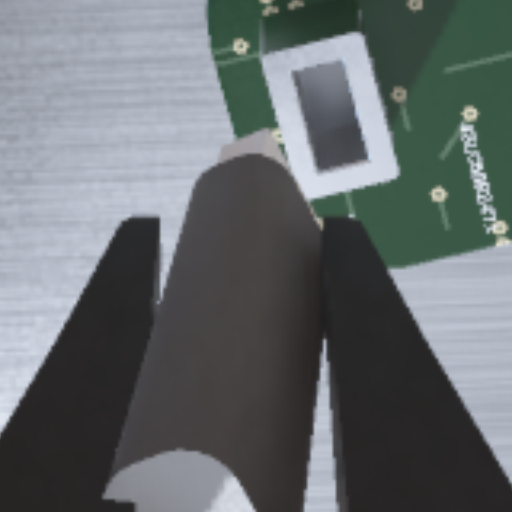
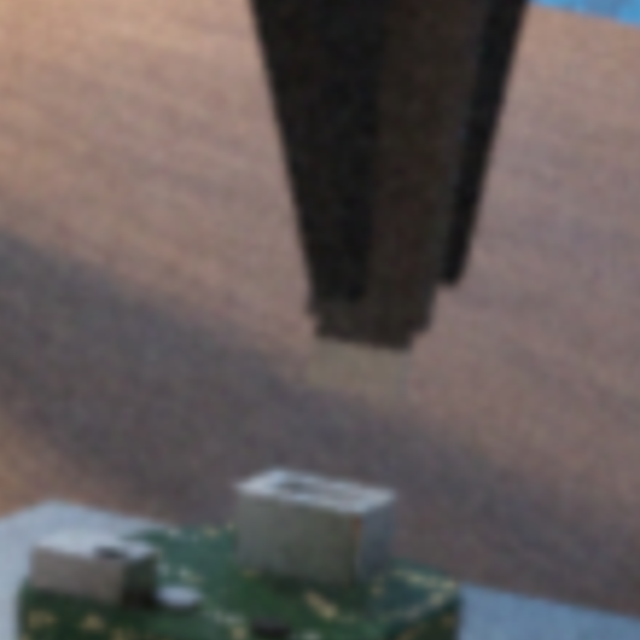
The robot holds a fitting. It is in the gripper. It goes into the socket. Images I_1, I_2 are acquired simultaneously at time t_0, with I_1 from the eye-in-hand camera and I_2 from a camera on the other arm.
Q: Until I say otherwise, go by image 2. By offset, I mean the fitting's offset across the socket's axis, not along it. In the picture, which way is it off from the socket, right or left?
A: right

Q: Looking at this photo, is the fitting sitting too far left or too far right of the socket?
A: It's sitting too far right.

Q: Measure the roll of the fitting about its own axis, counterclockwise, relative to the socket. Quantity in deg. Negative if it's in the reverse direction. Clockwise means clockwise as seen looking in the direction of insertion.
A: 13

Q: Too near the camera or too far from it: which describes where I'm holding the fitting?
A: Too far from it.

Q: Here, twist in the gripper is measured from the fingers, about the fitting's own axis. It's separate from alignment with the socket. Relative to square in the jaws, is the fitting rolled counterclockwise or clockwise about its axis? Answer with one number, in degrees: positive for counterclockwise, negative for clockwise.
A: 27

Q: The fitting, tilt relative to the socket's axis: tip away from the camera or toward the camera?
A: toward

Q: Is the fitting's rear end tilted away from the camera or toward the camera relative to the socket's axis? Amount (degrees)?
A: away, 6°

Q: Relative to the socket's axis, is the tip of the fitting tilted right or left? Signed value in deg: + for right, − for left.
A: -4

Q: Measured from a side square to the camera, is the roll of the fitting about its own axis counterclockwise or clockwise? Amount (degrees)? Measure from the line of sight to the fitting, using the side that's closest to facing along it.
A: Hard to tell from this view: somewhere between 24° clockwise and 6° counterclockwise. I'd look again from closer, or from another side.
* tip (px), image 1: (271, 182)
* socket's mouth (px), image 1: (330, 117)
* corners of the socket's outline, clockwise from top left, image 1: (291, 73), (342, 60), (369, 160), (318, 172)
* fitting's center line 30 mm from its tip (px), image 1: (216, 456)
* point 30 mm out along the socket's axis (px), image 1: (356, 345)
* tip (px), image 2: (355, 390)
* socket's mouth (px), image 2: (317, 491)
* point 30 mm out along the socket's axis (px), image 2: (345, 173)
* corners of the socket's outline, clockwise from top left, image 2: (264, 487), (285, 479), (370, 495), (349, 503)
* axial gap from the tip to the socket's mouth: 9.1 mm
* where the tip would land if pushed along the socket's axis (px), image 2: (347, 482)
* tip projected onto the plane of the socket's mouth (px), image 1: (269, 124)
